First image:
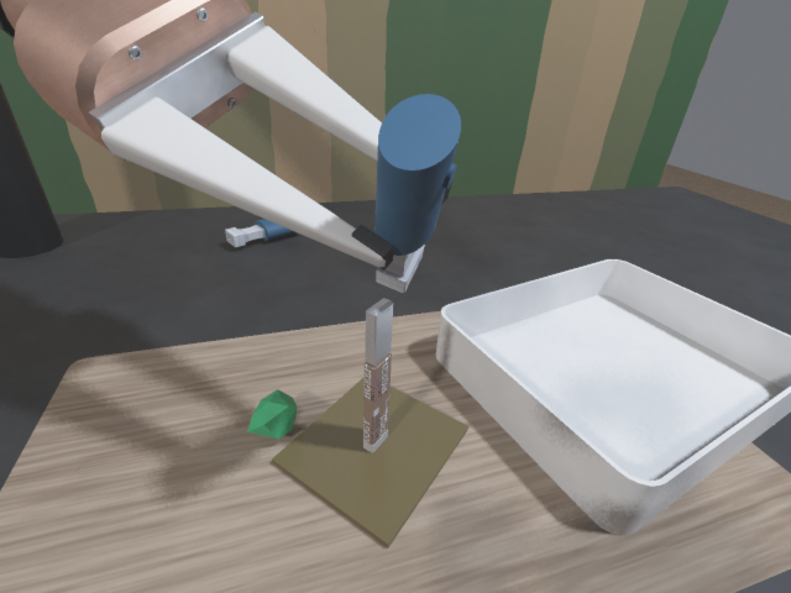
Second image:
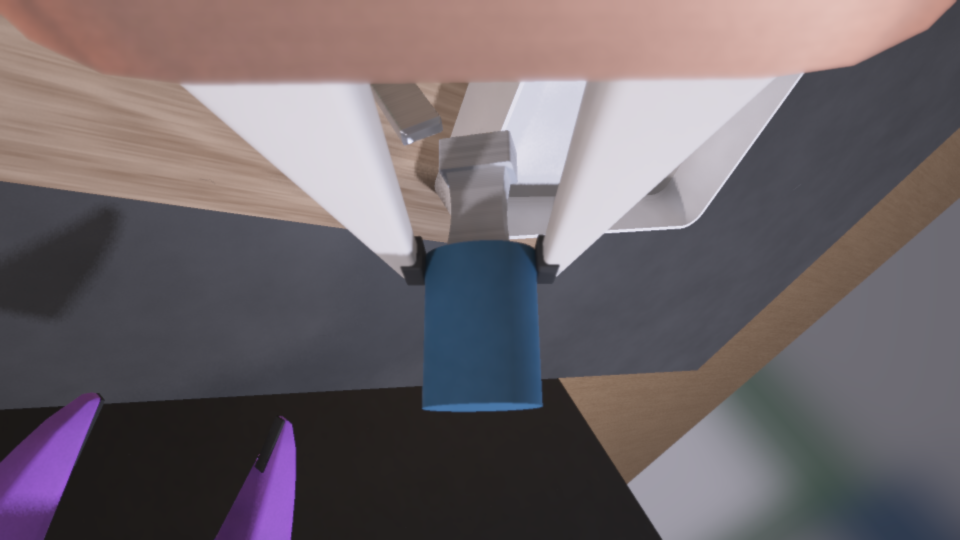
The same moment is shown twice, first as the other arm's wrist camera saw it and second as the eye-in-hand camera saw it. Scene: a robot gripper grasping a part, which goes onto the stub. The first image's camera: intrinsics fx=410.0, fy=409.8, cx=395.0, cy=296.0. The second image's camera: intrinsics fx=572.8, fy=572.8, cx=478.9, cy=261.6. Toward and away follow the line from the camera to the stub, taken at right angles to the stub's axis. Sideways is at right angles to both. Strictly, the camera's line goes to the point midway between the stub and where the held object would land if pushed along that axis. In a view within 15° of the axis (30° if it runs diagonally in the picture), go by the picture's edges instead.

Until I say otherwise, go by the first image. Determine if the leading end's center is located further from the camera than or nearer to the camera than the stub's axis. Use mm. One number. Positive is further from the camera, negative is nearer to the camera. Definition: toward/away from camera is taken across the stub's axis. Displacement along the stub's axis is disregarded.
10.6
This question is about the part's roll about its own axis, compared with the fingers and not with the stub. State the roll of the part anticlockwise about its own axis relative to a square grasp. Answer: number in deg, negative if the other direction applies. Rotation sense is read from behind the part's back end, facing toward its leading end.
12
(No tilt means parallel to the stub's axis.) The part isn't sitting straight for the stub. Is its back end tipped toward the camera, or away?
Toward
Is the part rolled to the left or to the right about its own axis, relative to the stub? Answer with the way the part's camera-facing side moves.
right
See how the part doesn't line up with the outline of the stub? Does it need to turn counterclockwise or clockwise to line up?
clockwise
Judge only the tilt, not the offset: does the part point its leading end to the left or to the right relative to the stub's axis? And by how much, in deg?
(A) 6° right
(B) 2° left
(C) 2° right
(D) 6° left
B
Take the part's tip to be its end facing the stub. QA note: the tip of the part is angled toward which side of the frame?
Left
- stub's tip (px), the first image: [379, 304]
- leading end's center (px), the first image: [399, 268]
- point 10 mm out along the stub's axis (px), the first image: [380, 285]
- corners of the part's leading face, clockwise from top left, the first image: [394, 245], [422, 256], [404, 294], [375, 281]
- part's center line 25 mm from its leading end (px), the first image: [403, 239]
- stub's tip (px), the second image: [423, 133]
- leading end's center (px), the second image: [478, 145]
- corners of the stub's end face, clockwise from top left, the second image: [405, 134], [439, 122], [441, 132], [407, 145]
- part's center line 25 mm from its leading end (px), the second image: [479, 216]
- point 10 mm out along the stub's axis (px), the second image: [435, 150]
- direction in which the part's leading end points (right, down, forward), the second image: [-0.01, -0.94, 0.33]
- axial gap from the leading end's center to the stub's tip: 13.8 mm
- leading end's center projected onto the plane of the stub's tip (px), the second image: [461, 122]
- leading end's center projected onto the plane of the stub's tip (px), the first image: [397, 293]
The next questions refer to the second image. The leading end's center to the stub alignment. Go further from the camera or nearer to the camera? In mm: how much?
nearer, 6.1 mm
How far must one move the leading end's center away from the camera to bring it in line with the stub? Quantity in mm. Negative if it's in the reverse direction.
-6.1
